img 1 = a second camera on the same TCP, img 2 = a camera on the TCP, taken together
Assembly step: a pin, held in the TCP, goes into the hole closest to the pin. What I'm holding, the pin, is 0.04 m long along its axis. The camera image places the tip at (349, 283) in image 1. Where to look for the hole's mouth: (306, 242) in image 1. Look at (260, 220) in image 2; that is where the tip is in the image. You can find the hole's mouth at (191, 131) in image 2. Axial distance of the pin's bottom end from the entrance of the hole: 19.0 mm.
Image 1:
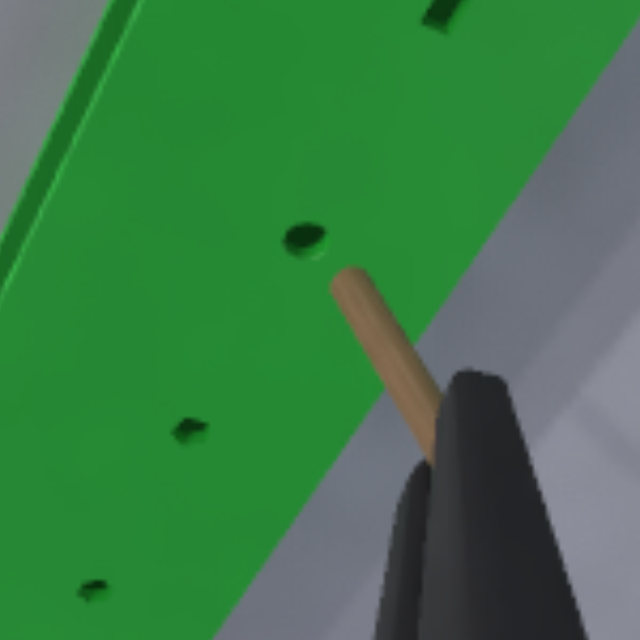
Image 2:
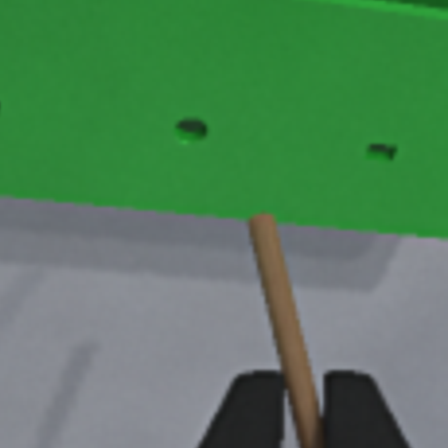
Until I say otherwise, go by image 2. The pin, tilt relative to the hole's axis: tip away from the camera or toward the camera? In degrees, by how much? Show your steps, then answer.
If it were straight, the pin would be seen about 48° from end-on
It's seen about 59° from end-on
Its tail end leans 59 - 48 = 11° away from the camera, so its tip points toward the camera
=> toward, 11°
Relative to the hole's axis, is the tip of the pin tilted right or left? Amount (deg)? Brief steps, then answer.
Tip at (260, 220)
30 mm back along its center line: (305, 407)
If it were straight, that would be at (278, 391)
The difference has a component of 26.4 px right
At about 7.59 px/mm, that's 26.4 / 7.59 = 3.5 mm
Its tail end leans asin(3.5 / 30) = 7° that way, so its tip points left
=> left, 7°
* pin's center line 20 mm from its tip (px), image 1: (422, 405)
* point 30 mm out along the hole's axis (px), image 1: (336, 429)
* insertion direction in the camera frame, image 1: [-0.18, -0.67, 0.72]
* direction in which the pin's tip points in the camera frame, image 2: [-0.21, -0.88, 0.42]
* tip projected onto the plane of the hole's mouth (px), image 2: (251, 128)
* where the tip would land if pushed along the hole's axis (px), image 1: (328, 172)
